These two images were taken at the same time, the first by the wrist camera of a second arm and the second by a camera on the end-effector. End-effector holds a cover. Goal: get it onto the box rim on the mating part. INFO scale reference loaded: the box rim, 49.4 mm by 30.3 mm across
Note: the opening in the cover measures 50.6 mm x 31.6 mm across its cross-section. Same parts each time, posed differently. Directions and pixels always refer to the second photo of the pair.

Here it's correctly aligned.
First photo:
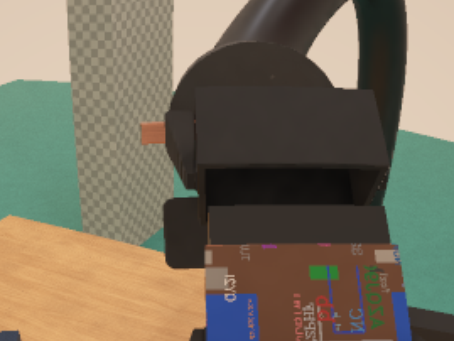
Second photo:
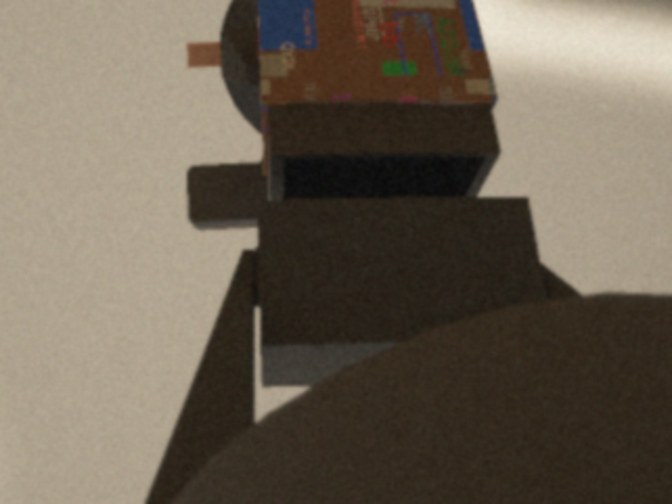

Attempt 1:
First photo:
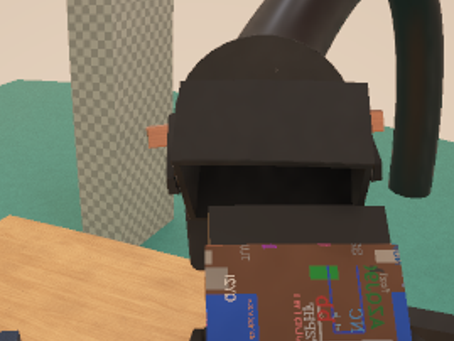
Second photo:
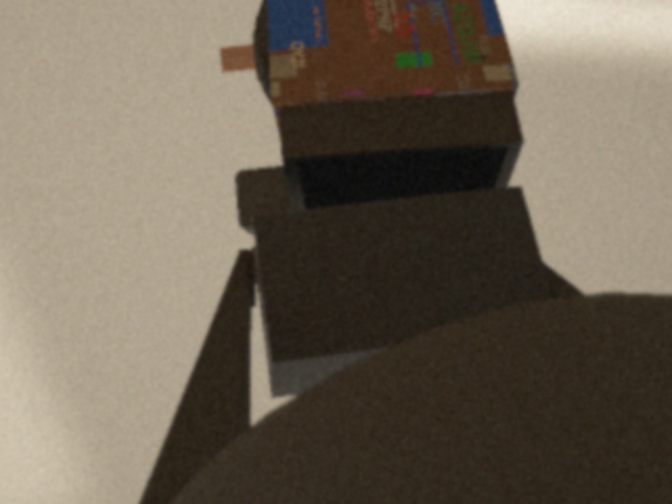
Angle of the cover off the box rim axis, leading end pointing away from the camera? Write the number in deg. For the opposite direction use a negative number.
-2.2
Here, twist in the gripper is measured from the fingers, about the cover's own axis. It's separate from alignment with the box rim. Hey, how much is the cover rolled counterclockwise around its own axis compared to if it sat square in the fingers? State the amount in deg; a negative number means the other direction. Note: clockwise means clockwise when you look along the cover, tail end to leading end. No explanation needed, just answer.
0.3
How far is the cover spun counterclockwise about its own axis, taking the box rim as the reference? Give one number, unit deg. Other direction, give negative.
-6.6

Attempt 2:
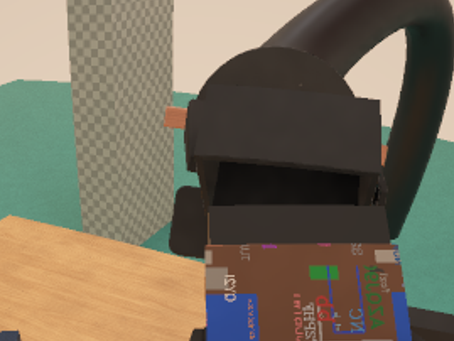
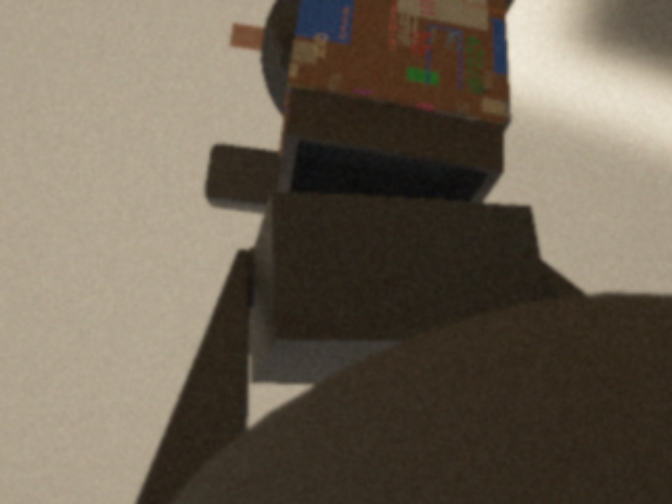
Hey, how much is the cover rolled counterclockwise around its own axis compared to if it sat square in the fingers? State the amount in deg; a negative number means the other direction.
-8.2
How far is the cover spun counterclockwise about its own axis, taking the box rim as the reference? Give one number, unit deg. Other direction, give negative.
-5.0

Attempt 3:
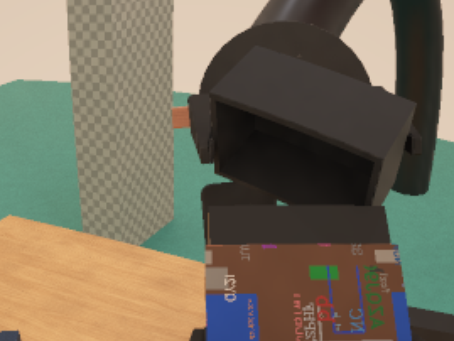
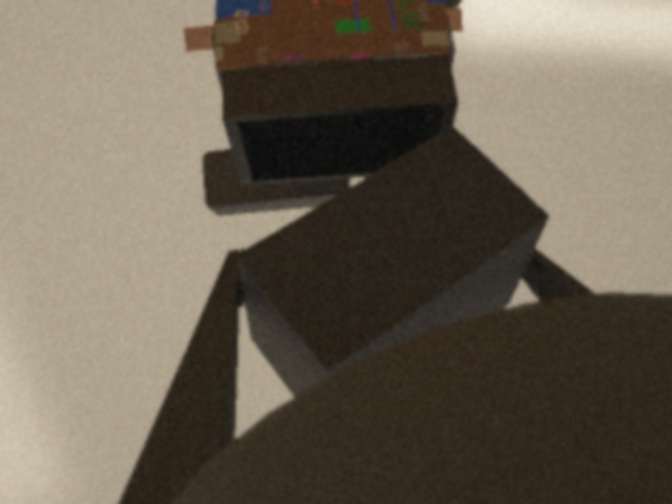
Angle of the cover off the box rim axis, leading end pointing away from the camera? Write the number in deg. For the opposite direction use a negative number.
7.0
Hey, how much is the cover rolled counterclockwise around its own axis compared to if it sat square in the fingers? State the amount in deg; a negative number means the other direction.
3.5
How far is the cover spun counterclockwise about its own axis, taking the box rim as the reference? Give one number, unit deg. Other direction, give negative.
-5.7
